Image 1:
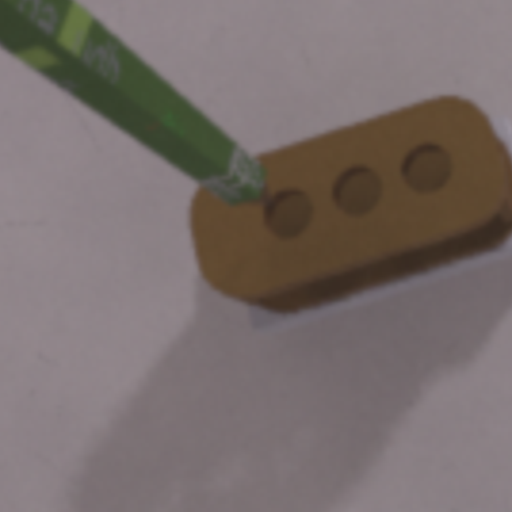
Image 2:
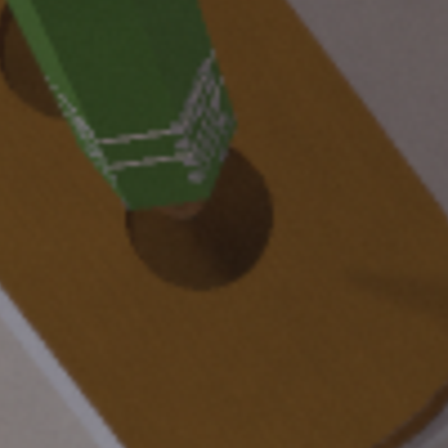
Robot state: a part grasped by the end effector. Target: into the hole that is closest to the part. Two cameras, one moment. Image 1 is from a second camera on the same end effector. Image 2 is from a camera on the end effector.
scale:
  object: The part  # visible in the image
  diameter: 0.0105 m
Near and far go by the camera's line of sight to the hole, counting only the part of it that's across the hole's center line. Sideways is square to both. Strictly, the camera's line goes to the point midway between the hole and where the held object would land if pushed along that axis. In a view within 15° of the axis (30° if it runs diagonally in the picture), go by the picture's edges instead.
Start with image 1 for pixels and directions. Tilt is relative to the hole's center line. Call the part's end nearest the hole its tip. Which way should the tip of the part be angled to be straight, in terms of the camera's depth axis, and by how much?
Toward the camera, 7°
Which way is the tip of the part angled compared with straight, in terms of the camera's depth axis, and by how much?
Away from the camera, 7°
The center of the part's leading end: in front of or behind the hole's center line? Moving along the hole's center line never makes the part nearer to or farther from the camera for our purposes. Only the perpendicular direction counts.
Behind
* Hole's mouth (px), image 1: (287, 213)
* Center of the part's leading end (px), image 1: (270, 203)
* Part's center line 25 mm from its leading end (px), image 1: (233, 174)
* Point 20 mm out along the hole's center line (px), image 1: (248, 189)
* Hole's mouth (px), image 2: (199, 215)
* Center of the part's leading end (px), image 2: (190, 214)
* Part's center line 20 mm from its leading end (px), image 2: (160, 140)
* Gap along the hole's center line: 7.5 mm
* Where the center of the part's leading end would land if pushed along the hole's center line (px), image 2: (198, 226)
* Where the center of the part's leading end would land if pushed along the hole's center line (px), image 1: (284, 212)
